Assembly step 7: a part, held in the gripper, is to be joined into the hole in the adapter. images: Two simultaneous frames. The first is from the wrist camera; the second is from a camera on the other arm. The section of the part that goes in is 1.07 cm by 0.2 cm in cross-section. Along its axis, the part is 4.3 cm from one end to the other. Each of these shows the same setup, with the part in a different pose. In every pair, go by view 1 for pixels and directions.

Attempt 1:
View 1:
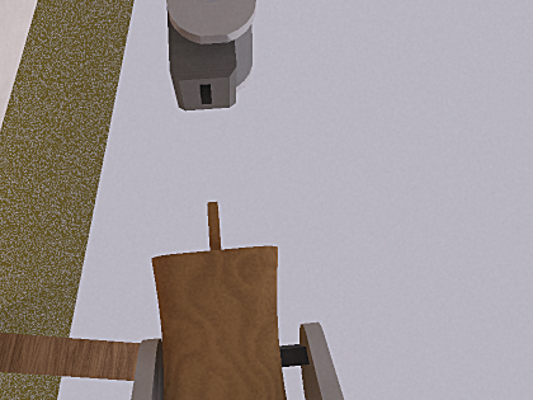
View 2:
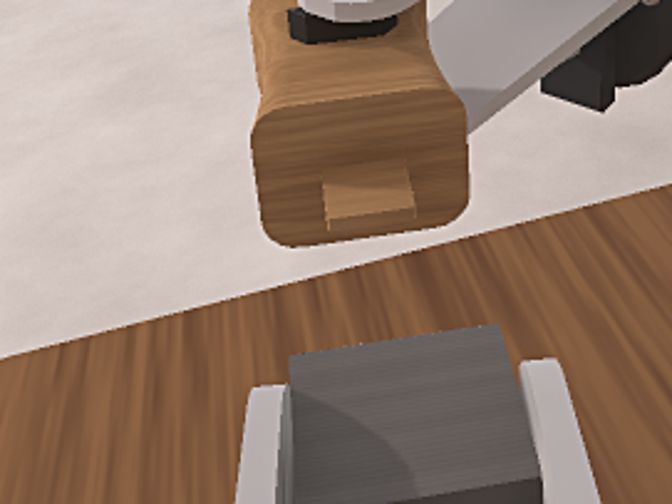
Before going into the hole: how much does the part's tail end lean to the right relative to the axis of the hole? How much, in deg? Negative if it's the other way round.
0.0
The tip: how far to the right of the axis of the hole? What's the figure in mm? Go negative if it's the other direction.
0.0
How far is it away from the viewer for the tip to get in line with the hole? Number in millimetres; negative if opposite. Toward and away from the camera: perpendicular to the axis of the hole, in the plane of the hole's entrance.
0.0
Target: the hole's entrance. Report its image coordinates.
(205, 94)

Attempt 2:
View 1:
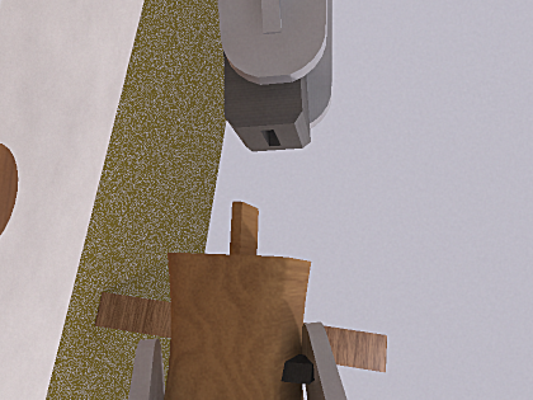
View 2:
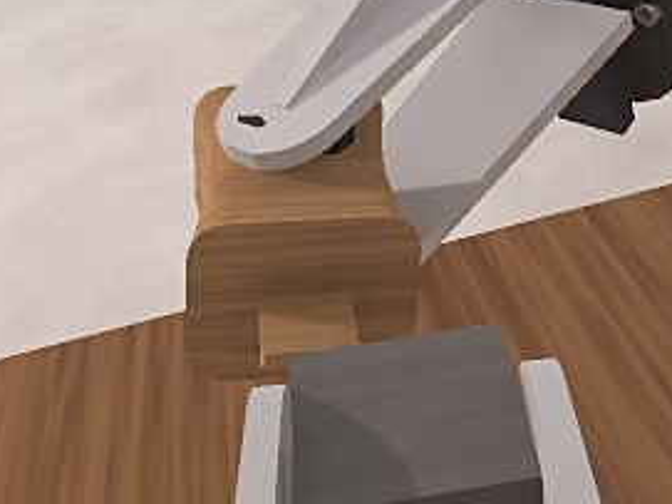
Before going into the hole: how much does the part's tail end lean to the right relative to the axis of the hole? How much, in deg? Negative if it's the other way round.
-4.1
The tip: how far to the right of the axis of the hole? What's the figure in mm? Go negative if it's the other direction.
-5.2
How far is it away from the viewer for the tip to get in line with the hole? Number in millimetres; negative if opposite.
-9.7
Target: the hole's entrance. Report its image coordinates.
(271, 138)

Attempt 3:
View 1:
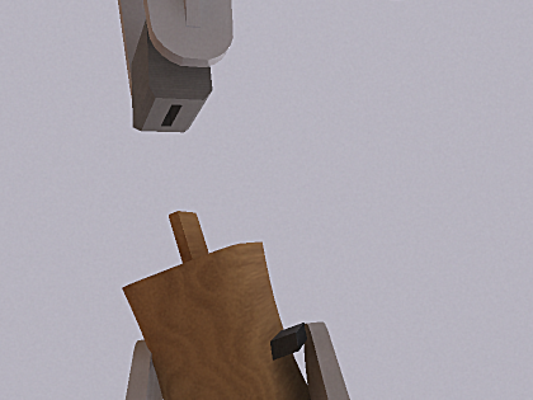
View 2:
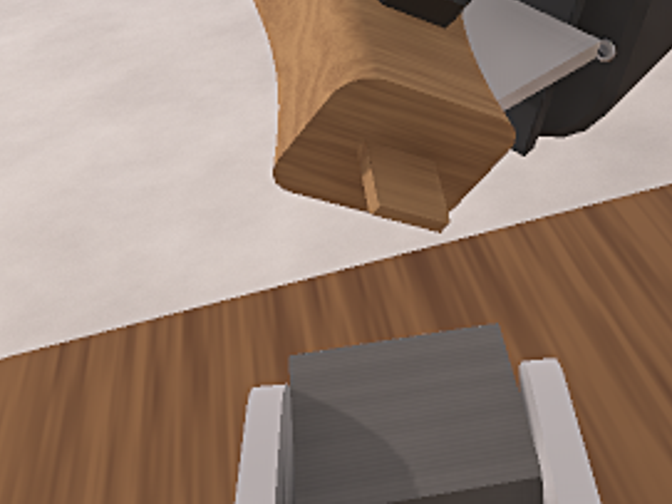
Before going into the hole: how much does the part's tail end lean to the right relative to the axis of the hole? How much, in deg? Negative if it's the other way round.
+13.5
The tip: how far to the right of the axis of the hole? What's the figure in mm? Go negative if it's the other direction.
+1.1
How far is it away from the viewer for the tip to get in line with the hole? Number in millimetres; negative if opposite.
+4.4
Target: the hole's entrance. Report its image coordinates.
(171, 116)

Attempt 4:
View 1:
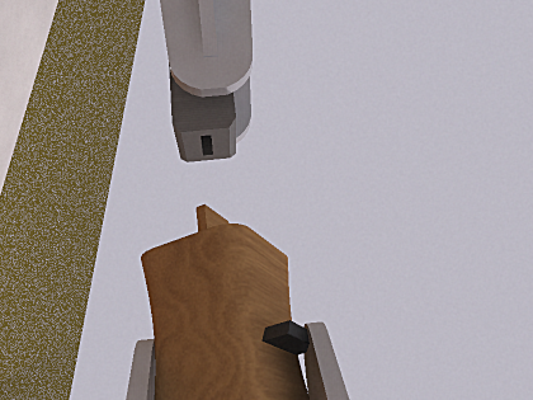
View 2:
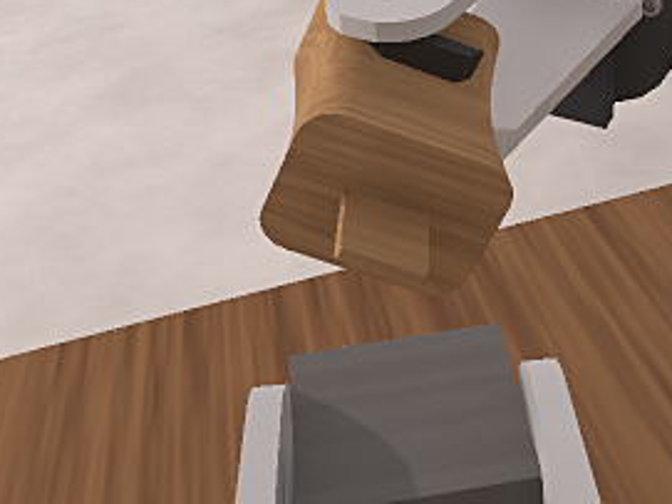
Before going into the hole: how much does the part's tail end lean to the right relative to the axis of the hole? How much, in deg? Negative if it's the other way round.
+1.8
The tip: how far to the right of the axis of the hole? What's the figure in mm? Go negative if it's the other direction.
0.0
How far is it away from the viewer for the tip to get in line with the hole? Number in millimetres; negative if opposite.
+0.1
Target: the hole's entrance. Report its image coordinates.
(207, 145)
